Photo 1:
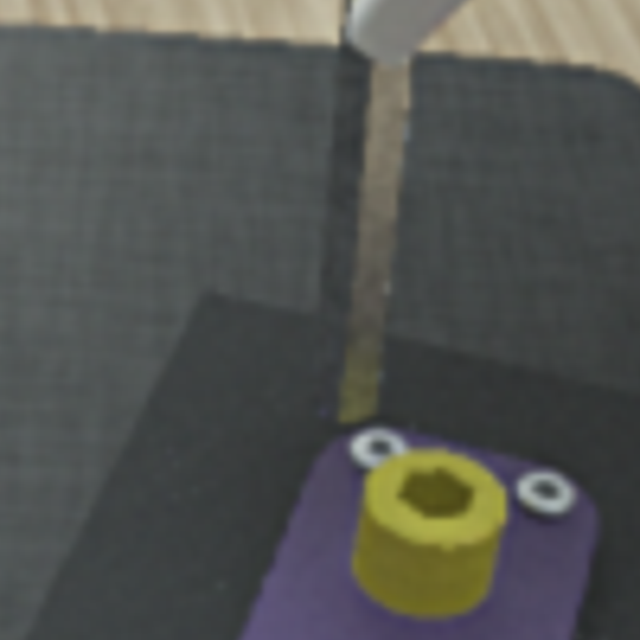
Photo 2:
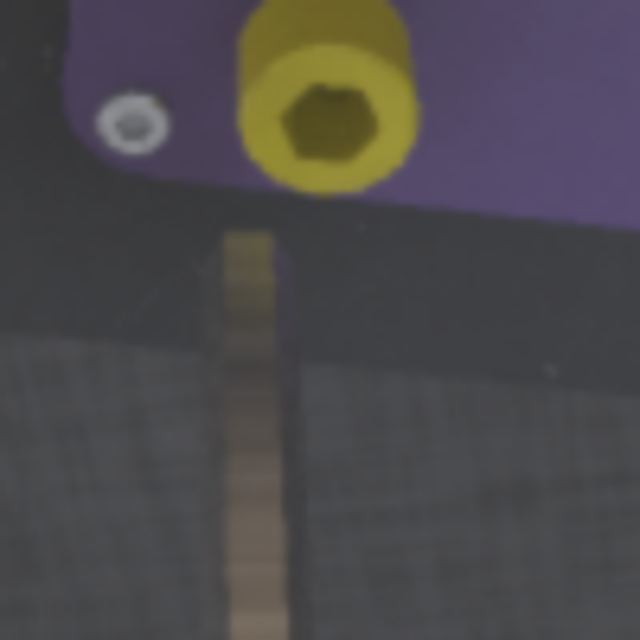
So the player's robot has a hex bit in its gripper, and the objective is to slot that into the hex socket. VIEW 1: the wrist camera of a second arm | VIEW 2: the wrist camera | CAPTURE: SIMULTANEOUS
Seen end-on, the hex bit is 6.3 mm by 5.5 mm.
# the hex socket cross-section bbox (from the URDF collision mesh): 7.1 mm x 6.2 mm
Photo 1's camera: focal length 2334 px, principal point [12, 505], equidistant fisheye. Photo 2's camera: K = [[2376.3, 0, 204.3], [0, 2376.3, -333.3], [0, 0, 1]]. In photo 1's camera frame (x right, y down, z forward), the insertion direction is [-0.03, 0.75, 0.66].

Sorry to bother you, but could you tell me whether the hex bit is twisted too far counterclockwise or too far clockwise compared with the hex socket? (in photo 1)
Counterclockwise
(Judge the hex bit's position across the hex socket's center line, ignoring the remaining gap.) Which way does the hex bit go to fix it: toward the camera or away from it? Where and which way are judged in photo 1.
Toward the camera, 5.4 mm.
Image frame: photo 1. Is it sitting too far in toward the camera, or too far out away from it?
Too far out away from it
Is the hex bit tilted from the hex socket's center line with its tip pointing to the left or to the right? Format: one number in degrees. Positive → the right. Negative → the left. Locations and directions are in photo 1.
2
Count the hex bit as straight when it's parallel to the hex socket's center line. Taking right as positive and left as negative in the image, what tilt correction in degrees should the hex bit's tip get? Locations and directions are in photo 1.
-2°
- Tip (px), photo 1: [343, 404]
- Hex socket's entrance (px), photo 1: [436, 493]
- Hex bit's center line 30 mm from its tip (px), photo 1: [372, 98]
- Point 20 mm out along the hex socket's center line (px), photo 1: [472, 300]
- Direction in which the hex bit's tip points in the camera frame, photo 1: [0.01, 0.75, 0.66]
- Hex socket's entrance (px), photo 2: [329, 124]
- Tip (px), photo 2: [247, 263]
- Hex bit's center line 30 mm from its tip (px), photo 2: [256, 618]
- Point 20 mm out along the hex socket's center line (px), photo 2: [345, 319]
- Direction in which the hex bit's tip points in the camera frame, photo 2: [0.00, -0.44, 0.90]
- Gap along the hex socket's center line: 3.4 mm
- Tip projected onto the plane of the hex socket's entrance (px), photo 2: [247, 231]
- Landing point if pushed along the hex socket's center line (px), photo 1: [338, 435]
